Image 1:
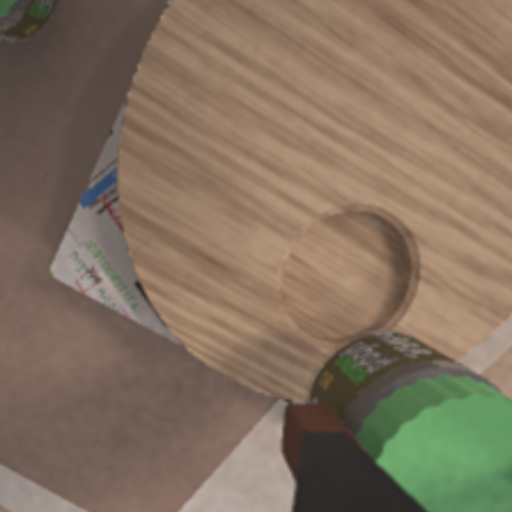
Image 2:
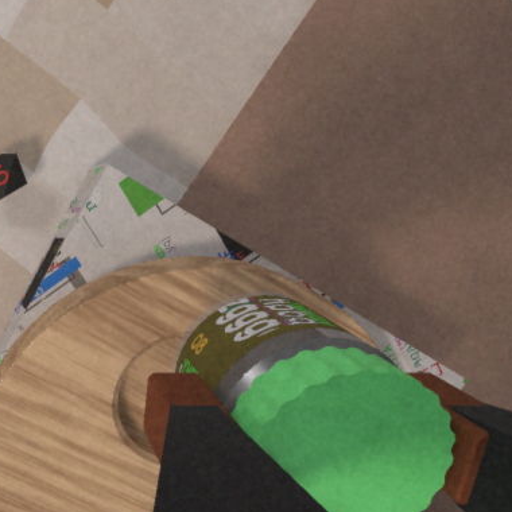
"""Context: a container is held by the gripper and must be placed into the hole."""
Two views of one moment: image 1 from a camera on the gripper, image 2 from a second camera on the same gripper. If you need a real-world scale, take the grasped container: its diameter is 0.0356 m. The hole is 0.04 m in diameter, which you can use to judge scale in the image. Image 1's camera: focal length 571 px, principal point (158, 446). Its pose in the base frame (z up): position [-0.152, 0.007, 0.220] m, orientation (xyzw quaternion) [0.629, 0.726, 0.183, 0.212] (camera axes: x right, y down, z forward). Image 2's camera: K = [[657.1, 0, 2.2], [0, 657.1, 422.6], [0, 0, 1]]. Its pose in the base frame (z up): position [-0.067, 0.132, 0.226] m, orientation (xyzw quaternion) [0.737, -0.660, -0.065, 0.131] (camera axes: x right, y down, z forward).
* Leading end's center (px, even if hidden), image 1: (369, 393)
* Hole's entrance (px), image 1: (348, 281)
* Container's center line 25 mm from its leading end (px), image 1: (406, 429)
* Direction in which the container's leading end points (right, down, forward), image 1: [0.00, -0.41, 0.91]
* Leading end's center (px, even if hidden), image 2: (245, 365)
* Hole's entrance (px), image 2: (185, 402)
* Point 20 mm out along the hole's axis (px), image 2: (204, 430)
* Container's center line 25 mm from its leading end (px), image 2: (287, 406)
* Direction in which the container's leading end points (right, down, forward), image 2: [0.00, -0.41, 0.91]
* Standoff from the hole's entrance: 36.0 mm
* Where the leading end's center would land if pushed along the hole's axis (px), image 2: (202, 322)
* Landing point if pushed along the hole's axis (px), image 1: (332, 358)

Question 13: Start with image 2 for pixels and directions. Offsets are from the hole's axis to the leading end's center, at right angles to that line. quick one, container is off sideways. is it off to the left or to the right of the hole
to the right

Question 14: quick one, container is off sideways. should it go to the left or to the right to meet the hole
to the left

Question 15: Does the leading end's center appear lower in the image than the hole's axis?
No

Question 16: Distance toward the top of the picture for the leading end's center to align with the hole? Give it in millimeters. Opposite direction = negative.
-24.4

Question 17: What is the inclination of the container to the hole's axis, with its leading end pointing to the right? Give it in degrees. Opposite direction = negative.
0.0

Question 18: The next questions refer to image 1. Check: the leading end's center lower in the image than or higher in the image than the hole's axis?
Lower

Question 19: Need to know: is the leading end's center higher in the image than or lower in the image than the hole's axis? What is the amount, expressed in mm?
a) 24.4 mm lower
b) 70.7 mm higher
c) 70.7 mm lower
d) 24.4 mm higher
a
